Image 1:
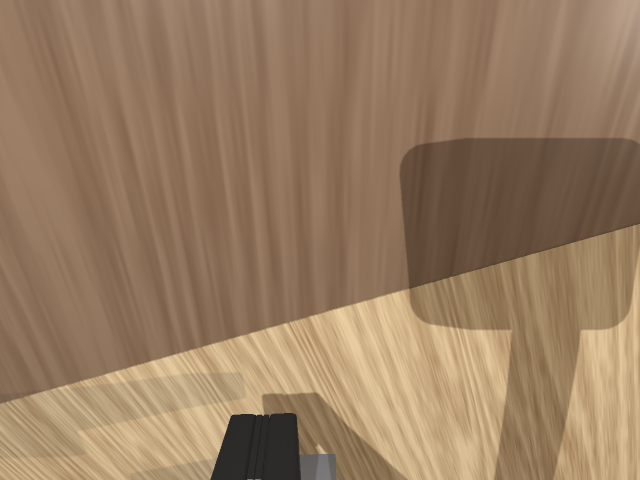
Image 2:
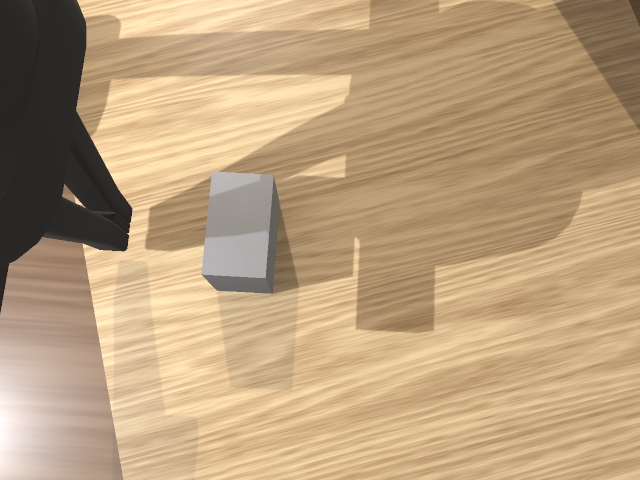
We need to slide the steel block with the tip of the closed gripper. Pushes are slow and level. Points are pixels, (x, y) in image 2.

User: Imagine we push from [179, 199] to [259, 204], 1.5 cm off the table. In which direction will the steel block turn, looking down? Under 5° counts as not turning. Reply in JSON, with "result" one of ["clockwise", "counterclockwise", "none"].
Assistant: {"result": "clockwise"}
